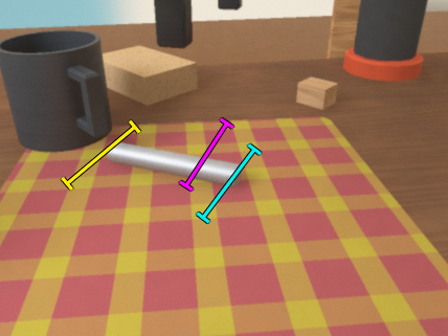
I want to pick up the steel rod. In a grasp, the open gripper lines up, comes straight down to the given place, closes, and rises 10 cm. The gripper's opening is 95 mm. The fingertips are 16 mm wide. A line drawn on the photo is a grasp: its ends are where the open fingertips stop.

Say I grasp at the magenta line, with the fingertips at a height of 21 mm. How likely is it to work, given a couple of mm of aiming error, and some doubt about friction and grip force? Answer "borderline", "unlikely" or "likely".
unlikely
